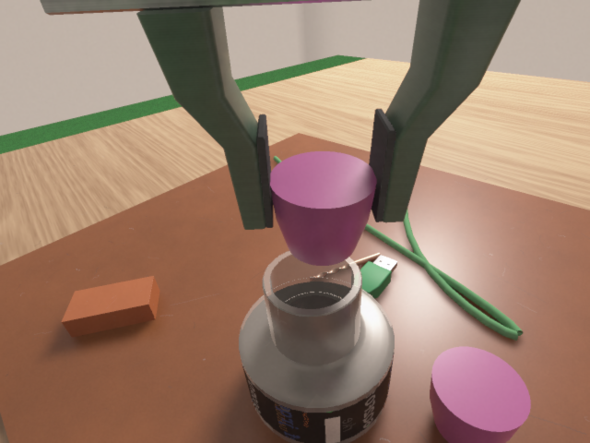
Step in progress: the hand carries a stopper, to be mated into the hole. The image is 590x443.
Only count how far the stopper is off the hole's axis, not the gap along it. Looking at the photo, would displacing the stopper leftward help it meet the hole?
Yes

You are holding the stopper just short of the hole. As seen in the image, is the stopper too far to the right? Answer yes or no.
Yes

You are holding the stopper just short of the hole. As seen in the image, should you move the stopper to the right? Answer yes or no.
No

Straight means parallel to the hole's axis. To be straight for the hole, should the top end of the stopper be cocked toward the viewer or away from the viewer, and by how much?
Away from the viewer, 4.7°

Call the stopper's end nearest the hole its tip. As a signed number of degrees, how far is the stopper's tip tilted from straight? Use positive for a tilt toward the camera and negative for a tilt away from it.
-4.7°

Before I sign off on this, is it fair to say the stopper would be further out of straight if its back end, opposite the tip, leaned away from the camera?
No

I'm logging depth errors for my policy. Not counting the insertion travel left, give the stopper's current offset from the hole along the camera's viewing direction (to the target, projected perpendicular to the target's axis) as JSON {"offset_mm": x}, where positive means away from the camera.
{"offset_mm": 2}

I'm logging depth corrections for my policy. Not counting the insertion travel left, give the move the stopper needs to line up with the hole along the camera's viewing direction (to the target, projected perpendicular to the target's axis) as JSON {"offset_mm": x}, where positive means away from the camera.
{"offset_mm": -2}

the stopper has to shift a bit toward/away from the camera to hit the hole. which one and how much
toward, 2 mm

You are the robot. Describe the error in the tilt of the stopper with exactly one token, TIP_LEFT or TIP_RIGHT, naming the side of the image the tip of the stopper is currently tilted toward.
TIP_LEFT
